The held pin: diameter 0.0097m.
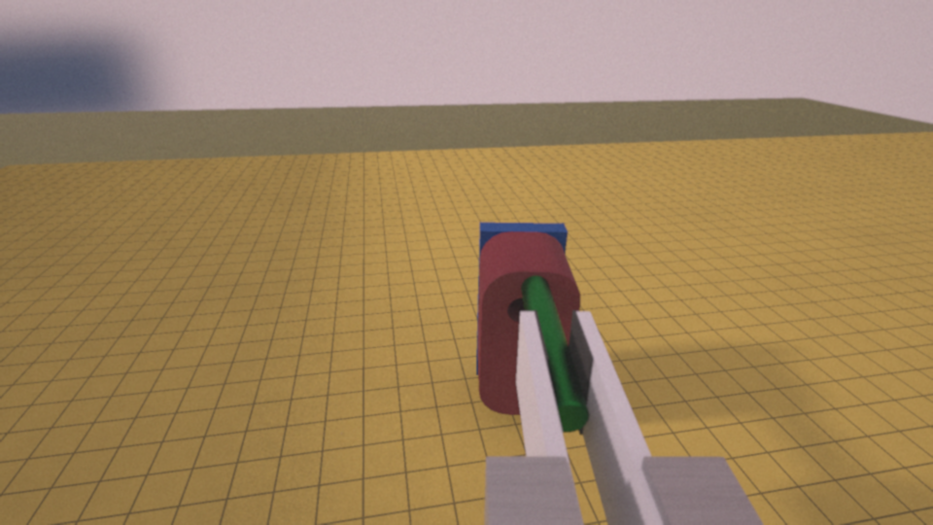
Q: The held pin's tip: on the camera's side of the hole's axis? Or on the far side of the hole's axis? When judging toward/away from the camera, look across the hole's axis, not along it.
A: camera's side

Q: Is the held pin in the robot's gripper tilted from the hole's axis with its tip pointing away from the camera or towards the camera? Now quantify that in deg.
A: 1° away

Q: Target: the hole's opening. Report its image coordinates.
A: [522, 310]

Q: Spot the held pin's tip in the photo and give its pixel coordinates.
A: [534, 287]

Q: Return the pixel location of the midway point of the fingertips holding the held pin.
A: [551, 346]

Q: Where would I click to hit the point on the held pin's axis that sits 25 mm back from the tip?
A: [545, 328]

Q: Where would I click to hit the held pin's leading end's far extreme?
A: [536, 297]

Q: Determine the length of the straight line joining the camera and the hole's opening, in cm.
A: 17.3 cm

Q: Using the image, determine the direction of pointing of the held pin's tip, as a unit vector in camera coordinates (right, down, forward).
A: [0.00, -0.45, 0.89]

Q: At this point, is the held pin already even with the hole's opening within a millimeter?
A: yes

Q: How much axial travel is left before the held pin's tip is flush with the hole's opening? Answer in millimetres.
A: 0.2 mm

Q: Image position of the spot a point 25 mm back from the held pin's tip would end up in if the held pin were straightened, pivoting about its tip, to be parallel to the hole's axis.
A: [545, 329]

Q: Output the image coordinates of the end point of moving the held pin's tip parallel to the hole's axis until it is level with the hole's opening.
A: [534, 286]
